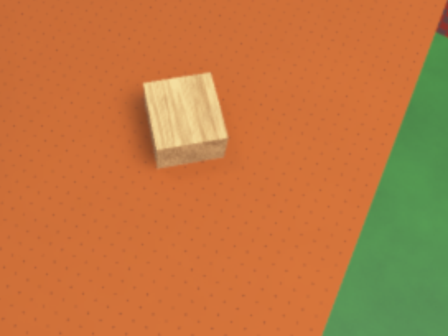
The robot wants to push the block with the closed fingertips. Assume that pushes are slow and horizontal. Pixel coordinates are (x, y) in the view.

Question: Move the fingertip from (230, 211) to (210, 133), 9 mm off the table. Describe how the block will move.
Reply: It slides, and turns counterclockwise by about 30° (seen from above).
